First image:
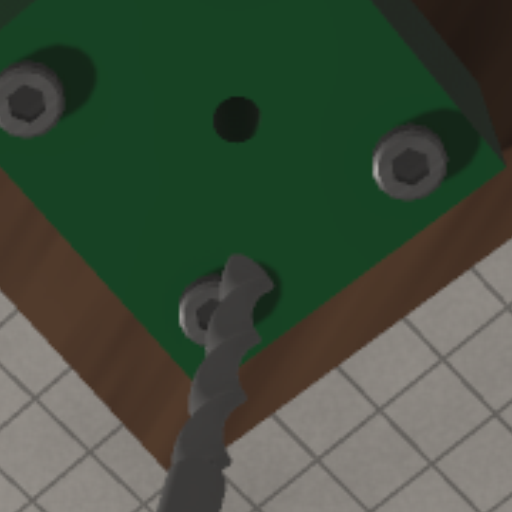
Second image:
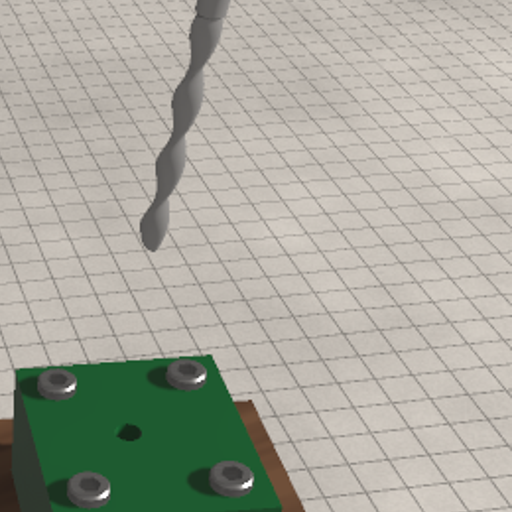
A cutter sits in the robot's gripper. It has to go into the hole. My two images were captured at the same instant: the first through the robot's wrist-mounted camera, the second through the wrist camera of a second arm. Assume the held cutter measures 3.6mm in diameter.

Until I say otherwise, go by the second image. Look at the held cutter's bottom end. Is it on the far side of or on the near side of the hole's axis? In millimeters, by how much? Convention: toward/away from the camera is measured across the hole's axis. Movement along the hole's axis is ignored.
0.0 mm

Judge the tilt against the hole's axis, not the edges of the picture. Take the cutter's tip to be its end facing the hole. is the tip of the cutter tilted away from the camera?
yes

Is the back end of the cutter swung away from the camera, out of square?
No

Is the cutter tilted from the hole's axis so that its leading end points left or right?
left
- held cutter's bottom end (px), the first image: (250, 272)
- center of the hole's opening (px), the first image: (237, 119)
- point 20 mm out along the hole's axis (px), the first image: (245, 209)
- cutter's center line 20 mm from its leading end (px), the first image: (218, 394)
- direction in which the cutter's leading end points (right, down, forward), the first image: [0.20, -0.50, 0.84]
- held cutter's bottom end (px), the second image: (148, 243)
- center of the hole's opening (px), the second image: (128, 432)
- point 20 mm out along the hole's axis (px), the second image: (140, 319)
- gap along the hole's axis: 32.0 mm
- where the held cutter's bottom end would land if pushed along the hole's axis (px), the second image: (128, 432)
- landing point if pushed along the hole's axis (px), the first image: (236, 120)

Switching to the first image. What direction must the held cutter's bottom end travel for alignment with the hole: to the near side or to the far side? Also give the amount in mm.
0.1 mm to the near side
